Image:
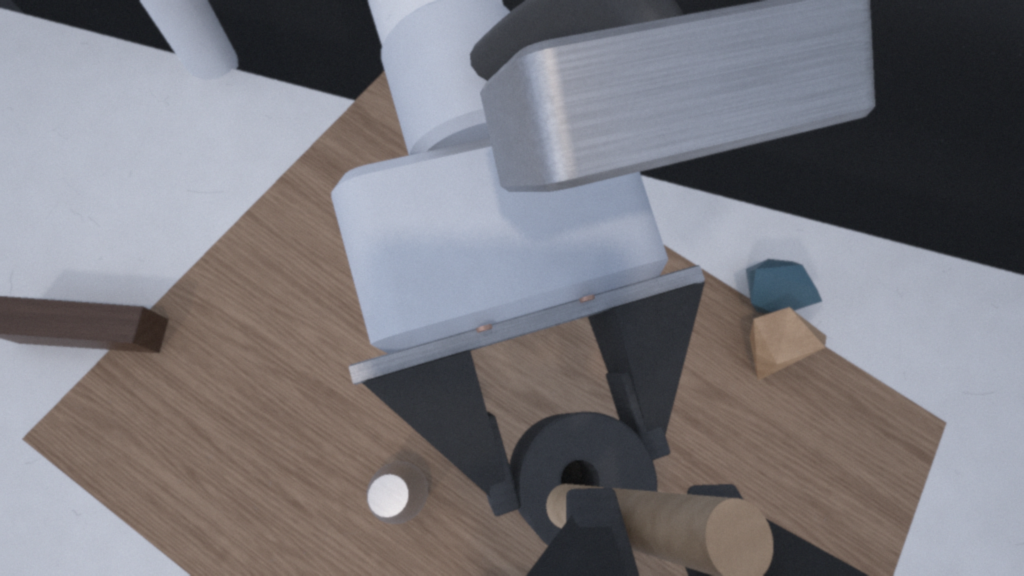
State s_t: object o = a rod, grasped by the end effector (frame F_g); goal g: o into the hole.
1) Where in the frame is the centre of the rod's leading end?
x=566, y=506
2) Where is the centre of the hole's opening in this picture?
x=581, y=481
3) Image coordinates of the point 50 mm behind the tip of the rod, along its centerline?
x=682, y=528
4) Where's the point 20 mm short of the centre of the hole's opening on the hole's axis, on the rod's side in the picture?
x=600, y=488
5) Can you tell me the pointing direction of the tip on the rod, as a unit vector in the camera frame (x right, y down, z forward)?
[-0.25, 0.31, 0.92]
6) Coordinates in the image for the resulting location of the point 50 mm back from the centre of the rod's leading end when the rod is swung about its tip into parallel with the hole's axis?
x=641, y=556
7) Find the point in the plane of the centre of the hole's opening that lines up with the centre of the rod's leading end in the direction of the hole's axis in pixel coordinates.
x=544, y=491
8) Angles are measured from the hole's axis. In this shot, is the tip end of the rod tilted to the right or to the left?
It's tilted to the left.
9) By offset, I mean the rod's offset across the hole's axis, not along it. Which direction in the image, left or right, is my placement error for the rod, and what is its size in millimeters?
Left, 10.9 mm
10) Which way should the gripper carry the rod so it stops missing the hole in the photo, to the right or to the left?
It should carry it to the right.
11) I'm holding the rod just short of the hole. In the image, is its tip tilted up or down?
Down
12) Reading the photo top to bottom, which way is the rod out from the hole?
Toward the bottom
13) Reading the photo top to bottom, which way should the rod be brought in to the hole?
Toward the top
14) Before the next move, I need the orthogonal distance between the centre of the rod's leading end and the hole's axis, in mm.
11.3 mm
